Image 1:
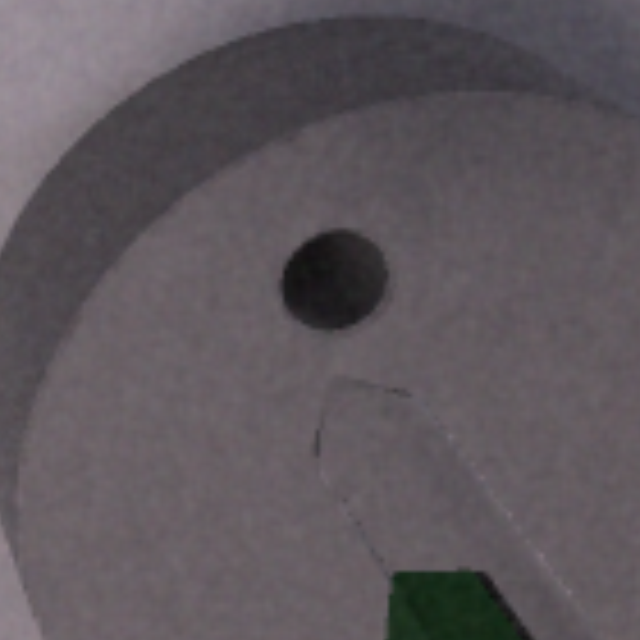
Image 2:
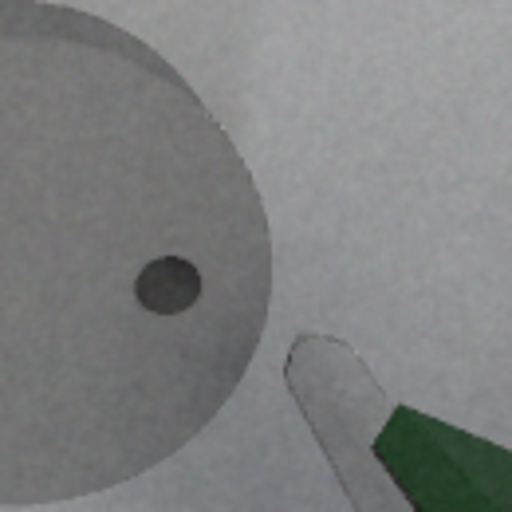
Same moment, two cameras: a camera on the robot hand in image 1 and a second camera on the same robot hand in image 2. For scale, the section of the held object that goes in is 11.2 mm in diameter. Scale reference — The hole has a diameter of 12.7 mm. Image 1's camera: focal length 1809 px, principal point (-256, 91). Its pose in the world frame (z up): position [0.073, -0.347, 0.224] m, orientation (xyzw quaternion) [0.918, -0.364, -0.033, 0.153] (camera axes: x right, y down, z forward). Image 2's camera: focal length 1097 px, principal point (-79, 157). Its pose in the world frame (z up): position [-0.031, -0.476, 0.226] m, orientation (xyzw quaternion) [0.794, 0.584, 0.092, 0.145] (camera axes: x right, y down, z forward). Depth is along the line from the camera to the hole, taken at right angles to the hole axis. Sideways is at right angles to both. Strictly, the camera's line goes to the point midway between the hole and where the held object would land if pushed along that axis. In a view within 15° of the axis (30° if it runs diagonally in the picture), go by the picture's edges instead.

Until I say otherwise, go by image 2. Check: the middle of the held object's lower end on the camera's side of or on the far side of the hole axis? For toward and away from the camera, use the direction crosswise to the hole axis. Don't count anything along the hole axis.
camera's side
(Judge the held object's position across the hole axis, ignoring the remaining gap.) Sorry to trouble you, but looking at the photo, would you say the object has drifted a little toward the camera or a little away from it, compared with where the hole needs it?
toward
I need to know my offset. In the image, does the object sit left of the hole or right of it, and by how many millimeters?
Right of it, 16 mm
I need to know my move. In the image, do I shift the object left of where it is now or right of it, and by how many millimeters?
Left of it, 16 mm
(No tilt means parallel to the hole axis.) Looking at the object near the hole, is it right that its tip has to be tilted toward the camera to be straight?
Yes
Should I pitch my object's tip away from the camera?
No.
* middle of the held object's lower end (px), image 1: (337, 388)
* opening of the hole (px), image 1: (337, 284)
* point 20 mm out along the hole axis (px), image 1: (405, 360)
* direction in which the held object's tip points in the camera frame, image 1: [-0.03, -0.34, 0.94]
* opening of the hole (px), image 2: (169, 288)
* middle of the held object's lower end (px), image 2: (302, 339)
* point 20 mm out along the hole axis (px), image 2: (190, 338)
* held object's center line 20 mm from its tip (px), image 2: (343, 405)
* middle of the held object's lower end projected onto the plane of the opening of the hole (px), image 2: (240, 237)
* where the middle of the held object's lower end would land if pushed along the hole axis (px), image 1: (214, 232)
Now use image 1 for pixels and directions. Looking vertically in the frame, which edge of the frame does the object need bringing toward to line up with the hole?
The bottom edge
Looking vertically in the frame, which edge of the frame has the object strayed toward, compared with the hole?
The top edge
